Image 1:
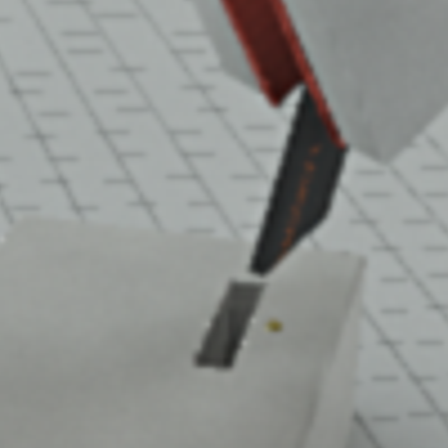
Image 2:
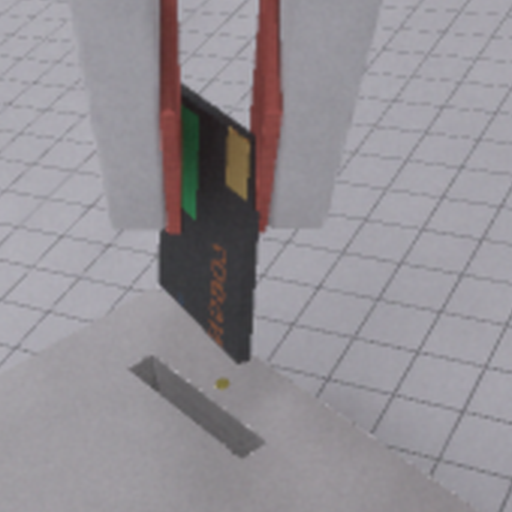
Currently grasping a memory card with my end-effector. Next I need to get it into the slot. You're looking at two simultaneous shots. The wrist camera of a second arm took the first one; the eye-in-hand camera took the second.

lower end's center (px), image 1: [289, 244]
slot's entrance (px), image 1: [230, 322]
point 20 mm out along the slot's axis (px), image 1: [240, 164]
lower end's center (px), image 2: [201, 321]
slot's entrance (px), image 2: [193, 402]
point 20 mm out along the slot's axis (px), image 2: [174, 290]
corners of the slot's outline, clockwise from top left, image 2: [127, 367], [151, 353], [267, 441], [241, 457]
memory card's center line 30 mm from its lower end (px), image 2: [210, 122]
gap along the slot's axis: 9.3 mm
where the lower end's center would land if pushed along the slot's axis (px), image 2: [209, 370]
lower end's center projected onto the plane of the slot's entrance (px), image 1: [283, 316]
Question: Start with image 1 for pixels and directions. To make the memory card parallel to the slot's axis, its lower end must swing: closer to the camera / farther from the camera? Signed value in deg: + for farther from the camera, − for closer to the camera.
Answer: -2
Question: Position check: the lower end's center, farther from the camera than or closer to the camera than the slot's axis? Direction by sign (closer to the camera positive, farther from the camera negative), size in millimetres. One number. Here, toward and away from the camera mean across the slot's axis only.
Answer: -2.9
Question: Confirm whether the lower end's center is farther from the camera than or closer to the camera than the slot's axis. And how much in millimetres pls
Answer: farther, 2.9 mm
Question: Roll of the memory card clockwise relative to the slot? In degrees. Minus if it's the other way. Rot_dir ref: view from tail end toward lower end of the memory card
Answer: 10
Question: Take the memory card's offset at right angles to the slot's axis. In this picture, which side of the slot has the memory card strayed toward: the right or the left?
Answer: It has strayed toward the right.
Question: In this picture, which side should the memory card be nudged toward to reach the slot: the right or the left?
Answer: It should be nudged toward the left.
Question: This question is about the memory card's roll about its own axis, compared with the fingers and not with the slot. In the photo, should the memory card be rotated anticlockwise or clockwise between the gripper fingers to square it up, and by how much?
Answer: It should be rotated 27° clockwise between the fingers.
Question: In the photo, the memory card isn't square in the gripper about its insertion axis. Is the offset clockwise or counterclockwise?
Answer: Counterclockwise
